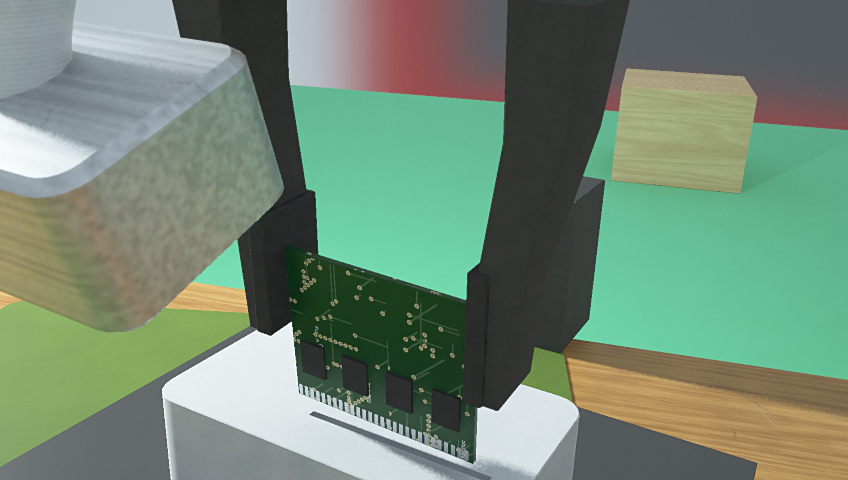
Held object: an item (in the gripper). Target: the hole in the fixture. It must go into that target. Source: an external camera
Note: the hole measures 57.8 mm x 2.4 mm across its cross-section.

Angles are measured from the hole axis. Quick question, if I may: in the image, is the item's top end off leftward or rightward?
It is off 2° leftward.
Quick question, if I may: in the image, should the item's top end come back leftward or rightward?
It should come back 2° rightward.
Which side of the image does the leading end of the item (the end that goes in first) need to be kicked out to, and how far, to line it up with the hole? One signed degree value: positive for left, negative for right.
2°
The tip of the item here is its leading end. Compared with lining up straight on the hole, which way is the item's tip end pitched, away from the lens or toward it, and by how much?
Away from the lens, 8°
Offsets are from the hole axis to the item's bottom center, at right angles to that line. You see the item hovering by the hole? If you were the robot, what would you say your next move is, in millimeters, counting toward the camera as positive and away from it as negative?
+3 mm
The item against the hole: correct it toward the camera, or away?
toward the camera
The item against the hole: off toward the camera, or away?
away
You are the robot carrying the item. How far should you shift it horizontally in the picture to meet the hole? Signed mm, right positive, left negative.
+4 mm
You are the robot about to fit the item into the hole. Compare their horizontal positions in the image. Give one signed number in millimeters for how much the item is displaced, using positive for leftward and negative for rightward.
+4 mm
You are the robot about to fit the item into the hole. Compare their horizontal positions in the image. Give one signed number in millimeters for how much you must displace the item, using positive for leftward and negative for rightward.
-4 mm
